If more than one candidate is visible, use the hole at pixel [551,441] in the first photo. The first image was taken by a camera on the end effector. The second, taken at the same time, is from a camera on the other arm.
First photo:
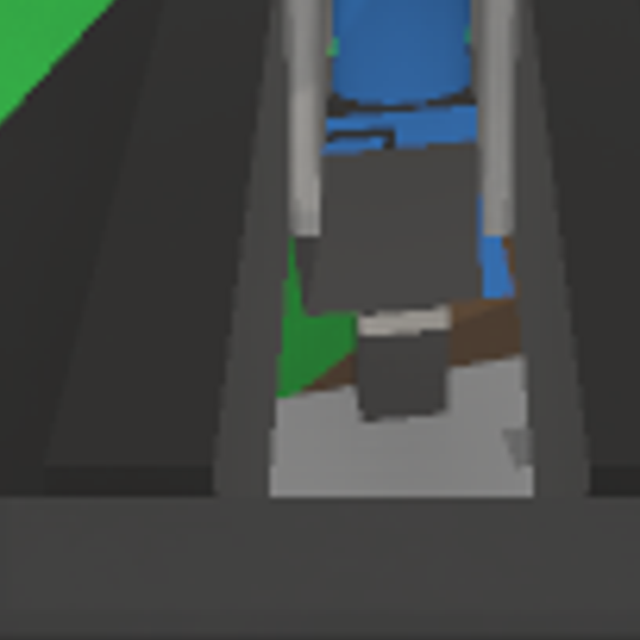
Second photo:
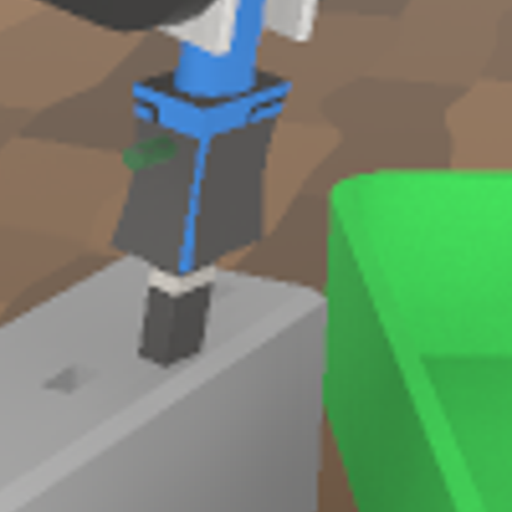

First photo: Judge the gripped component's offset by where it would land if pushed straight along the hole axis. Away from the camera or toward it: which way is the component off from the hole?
away
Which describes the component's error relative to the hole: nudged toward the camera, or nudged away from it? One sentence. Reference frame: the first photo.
It's nudged away from the camera.
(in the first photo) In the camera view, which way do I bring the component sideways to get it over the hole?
To the right
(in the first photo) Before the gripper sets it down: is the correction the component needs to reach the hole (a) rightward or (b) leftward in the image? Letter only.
a
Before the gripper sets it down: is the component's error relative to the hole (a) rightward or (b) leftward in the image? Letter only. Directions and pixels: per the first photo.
b
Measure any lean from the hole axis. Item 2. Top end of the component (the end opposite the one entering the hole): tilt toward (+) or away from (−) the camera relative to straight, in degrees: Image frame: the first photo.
-7°
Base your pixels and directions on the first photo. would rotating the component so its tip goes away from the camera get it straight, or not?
yes
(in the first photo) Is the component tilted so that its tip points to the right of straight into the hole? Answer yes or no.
yes
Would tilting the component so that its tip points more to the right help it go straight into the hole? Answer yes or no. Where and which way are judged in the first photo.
no
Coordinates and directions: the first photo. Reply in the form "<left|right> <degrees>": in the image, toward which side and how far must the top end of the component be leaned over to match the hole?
right 4
